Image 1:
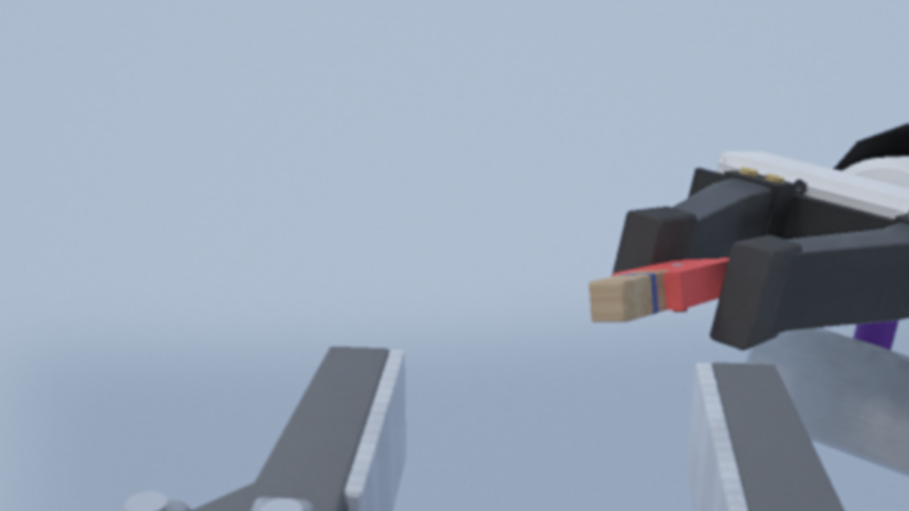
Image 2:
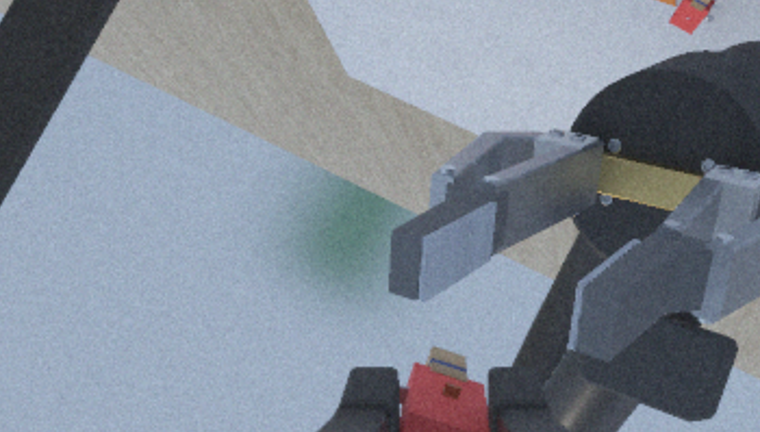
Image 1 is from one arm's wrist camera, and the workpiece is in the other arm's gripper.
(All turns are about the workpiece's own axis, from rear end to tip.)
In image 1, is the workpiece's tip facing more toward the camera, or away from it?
toward

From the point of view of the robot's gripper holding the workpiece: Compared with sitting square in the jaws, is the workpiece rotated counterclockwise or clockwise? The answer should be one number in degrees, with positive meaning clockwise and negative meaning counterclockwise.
19

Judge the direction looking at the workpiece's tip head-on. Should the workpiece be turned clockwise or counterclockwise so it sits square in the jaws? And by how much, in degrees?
19 deg clockwise

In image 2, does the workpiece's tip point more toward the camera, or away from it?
away
